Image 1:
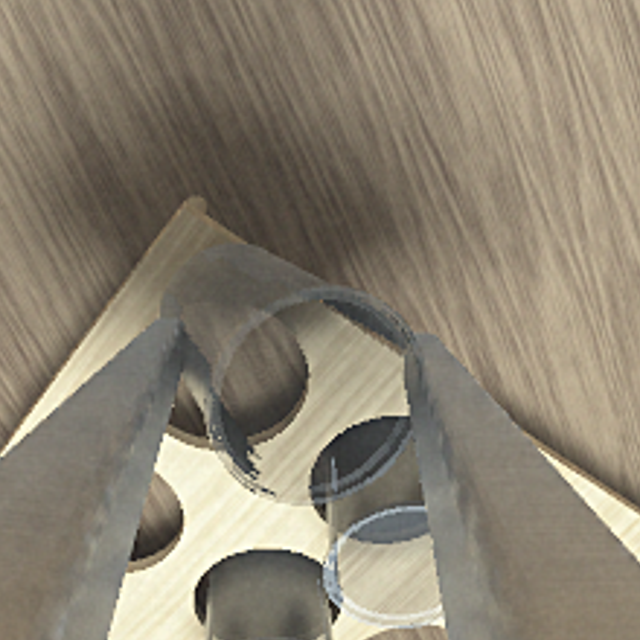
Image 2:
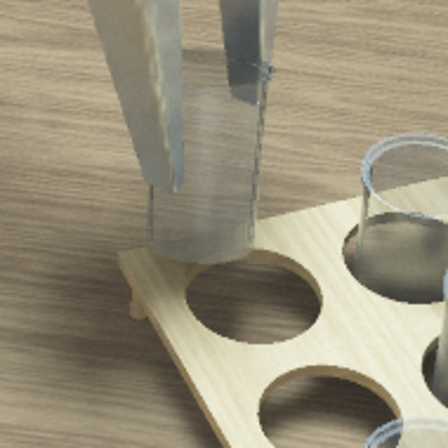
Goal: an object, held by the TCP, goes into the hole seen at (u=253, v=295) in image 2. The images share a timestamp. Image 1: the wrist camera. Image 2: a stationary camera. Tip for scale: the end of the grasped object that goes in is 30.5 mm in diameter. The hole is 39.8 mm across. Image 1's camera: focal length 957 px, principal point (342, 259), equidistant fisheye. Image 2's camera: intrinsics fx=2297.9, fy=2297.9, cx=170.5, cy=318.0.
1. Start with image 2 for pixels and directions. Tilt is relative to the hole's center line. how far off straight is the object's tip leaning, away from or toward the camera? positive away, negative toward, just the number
-20°
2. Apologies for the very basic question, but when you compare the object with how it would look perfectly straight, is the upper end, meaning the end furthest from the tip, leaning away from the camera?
Yes
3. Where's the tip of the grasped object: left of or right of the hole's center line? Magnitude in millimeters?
left, 17.1 mm
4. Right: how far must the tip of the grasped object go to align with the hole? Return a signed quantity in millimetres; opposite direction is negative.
17.1
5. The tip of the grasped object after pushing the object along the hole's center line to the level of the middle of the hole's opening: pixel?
(198, 261)
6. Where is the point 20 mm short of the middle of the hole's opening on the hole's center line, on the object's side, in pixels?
(260, 243)
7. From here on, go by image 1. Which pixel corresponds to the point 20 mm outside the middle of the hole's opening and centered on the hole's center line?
(217, 430)
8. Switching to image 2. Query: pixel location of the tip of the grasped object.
(200, 243)
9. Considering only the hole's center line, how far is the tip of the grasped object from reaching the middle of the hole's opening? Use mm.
7.2 mm
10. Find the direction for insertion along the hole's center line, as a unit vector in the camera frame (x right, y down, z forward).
[-0.07, 0.71, 0.70]
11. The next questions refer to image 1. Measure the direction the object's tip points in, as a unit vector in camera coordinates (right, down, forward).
[-0.37, -0.20, 0.91]
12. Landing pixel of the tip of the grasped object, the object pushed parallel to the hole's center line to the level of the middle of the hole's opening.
(232, 299)
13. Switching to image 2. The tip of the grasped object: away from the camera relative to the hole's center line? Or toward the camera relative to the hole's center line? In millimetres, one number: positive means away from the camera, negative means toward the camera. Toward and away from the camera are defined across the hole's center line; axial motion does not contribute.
11.0
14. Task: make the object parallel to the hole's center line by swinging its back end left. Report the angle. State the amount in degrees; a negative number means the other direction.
-4
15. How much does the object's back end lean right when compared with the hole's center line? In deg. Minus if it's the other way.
-4
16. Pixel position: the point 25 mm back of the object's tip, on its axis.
(204, 161)
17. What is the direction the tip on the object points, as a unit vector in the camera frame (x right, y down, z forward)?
[-0.04, 0.92, 0.40]
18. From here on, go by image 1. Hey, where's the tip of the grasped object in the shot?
(231, 315)
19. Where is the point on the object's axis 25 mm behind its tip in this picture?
(267, 349)
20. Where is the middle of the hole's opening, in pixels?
(220, 379)
